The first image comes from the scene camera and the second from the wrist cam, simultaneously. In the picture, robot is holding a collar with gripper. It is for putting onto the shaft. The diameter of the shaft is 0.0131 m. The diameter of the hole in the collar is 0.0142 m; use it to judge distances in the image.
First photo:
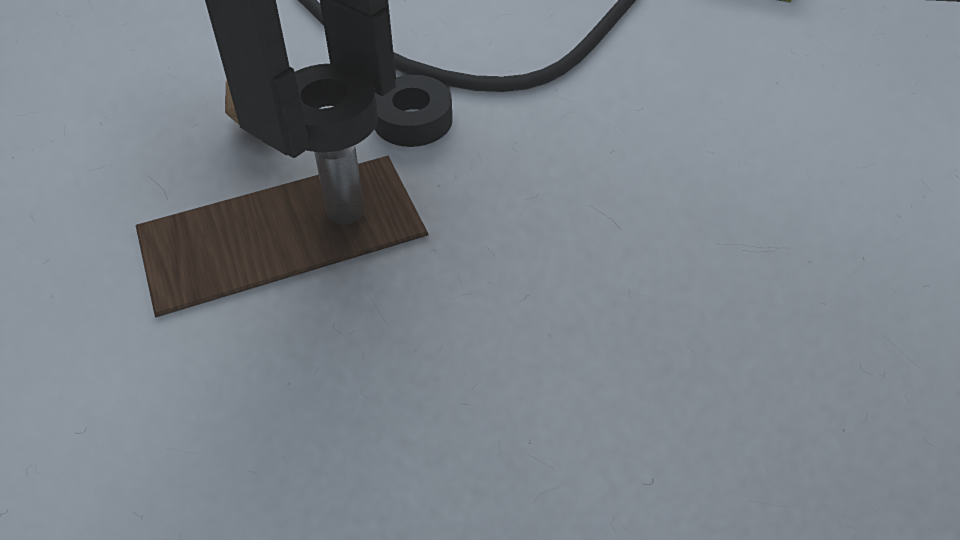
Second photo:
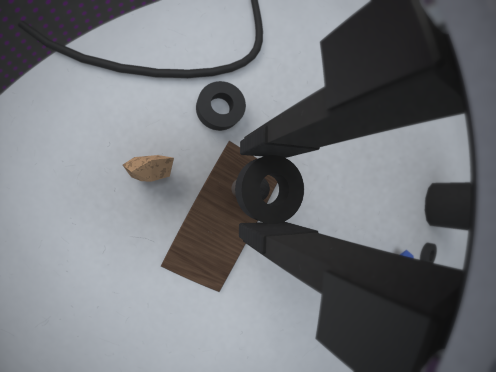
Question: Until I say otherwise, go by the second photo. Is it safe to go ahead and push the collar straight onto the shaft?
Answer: Yes. It's lined up and straight, so guide it straight on.

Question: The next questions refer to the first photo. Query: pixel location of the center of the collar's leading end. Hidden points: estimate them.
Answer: (329, 120)

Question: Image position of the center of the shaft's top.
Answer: (334, 145)

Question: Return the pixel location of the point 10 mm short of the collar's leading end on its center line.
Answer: (324, 94)

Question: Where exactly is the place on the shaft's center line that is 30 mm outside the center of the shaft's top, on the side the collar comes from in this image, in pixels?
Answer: (320, 66)

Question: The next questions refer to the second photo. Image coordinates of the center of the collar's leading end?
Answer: (265, 189)

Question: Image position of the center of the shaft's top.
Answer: (258, 188)

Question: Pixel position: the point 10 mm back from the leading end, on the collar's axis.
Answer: (274, 189)

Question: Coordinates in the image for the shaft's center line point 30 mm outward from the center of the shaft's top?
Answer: (285, 189)

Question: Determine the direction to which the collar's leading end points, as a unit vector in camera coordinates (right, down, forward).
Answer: [-0.32, 0.01, 0.95]

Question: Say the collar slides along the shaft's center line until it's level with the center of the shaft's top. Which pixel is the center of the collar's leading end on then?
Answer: (257, 189)

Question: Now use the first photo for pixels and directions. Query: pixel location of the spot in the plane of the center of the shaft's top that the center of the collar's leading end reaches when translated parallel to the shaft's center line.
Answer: (333, 145)
